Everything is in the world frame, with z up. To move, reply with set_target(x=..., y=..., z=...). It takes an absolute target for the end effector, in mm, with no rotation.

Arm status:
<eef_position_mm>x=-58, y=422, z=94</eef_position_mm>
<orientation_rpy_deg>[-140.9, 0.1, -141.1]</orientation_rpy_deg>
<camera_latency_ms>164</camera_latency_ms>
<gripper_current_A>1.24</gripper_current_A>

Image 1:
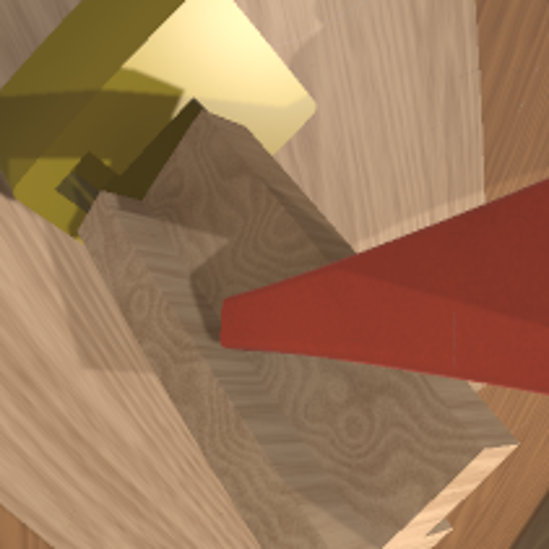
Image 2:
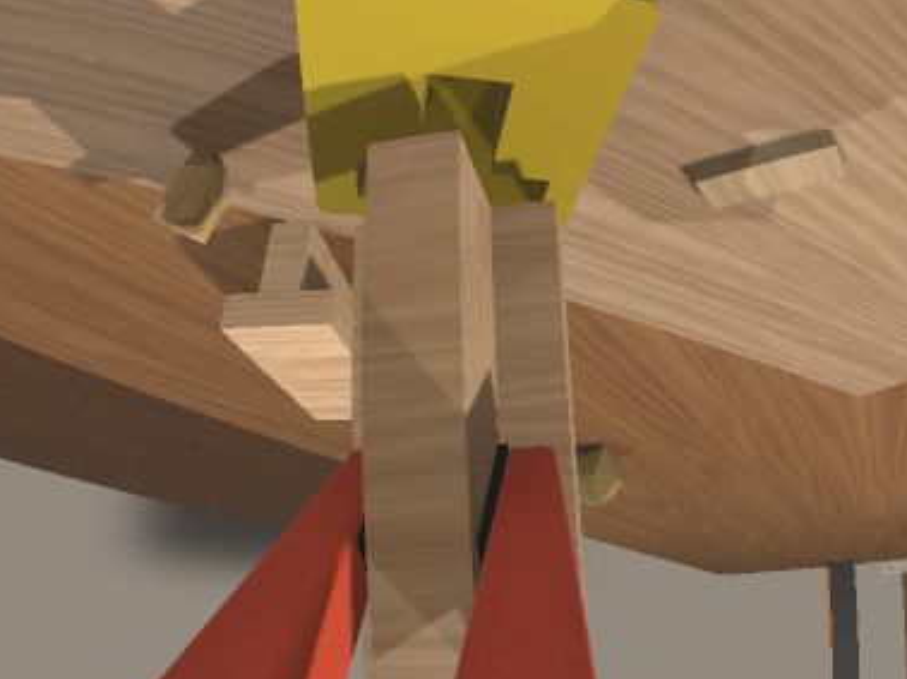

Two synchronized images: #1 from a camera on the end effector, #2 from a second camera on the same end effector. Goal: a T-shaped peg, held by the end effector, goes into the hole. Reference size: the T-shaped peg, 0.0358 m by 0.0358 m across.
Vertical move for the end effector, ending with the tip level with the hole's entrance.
set_target(x=-58, y=422, z=82)
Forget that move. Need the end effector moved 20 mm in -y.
set_target(x=-58, y=402, z=94)
